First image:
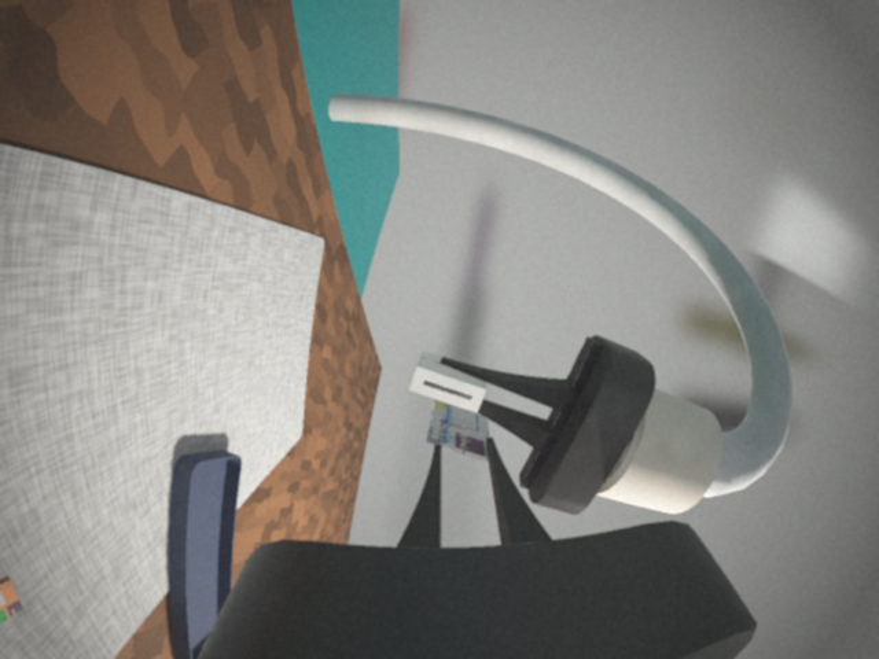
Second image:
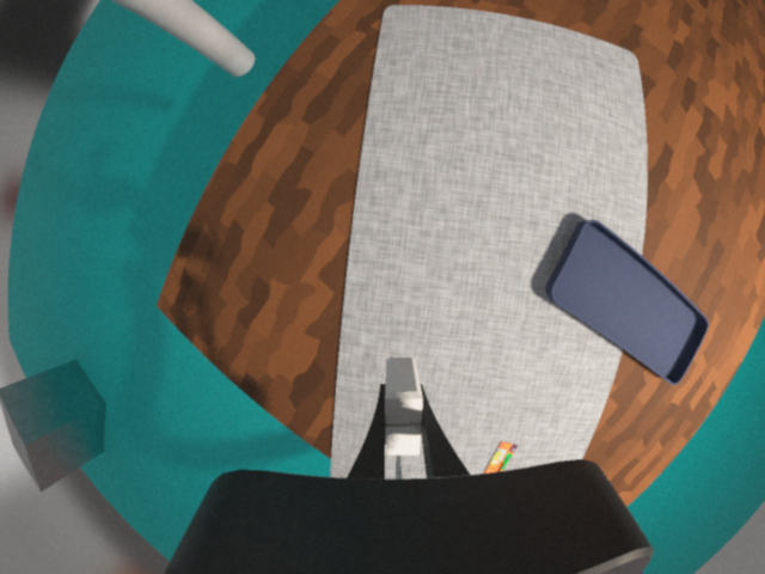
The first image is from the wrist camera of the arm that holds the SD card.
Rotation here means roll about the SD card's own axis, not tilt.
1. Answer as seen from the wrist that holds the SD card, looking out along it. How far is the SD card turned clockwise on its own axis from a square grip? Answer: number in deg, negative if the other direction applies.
22
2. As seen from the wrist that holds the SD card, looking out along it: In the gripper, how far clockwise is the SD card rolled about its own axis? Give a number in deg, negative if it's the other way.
22
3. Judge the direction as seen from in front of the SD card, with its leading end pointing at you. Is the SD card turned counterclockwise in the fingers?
yes
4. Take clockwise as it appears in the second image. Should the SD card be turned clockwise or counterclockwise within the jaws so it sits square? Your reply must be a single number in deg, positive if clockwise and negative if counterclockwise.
22
